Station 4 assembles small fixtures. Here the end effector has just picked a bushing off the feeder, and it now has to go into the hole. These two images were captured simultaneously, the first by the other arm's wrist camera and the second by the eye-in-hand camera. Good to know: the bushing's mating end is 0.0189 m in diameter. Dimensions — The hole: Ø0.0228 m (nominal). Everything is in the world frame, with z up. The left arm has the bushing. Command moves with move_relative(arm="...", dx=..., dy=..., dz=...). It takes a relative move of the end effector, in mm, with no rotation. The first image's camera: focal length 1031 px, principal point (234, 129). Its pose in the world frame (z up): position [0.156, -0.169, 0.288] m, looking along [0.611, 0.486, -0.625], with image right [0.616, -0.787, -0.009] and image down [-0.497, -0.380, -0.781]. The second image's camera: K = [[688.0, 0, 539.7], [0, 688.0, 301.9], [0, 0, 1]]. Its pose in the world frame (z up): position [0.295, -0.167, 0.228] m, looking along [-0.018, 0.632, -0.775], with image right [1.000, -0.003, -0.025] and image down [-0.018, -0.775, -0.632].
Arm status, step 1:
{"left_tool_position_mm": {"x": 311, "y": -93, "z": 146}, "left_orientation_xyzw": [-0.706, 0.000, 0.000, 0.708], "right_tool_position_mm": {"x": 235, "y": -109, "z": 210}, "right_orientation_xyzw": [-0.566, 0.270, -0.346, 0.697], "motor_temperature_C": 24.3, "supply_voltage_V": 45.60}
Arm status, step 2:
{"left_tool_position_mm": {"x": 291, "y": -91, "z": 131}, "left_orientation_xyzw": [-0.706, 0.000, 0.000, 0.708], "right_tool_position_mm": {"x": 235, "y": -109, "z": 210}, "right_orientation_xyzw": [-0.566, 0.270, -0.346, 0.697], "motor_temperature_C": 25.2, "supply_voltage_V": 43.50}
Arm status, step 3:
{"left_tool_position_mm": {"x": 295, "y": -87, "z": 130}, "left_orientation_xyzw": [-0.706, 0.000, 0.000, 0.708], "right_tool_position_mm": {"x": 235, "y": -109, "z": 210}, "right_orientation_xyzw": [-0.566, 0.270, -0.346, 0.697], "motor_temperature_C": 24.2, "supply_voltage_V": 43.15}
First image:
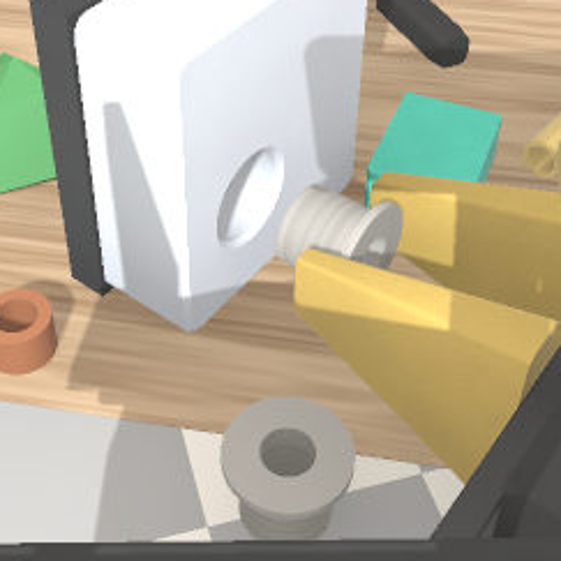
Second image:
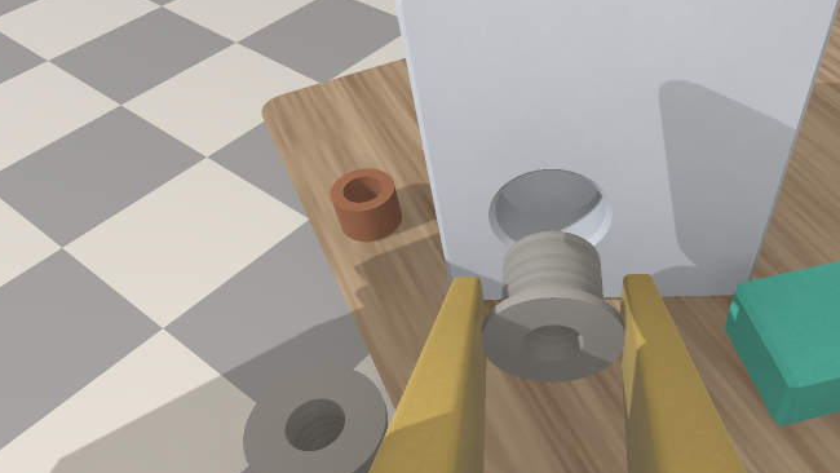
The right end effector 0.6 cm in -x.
move_relative(arm="right", dx=-6, dy=0, dz=0)
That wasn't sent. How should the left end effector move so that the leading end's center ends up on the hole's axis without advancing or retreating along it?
move_relative(arm="left", dx=0, dy=0, dz=0)
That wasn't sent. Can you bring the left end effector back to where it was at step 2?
move_relative(arm="left", dx=-4, dy=-4, dz=1)
